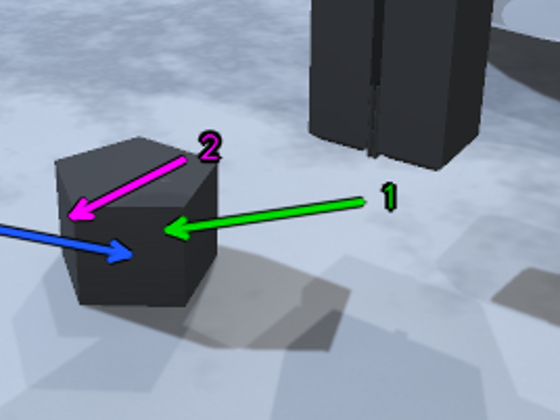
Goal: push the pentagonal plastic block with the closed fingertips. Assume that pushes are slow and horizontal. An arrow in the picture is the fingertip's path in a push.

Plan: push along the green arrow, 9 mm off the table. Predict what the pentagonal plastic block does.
It slides along with almost no turn.
